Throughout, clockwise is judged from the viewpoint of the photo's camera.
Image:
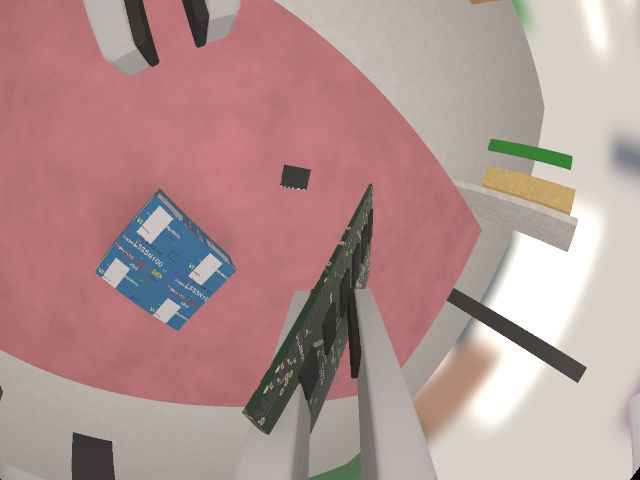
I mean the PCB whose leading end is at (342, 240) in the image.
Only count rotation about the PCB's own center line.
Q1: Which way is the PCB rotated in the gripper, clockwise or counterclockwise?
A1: Clockwise

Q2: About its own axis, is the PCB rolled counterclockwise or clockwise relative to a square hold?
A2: Clockwise

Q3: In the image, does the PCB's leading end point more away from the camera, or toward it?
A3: Toward
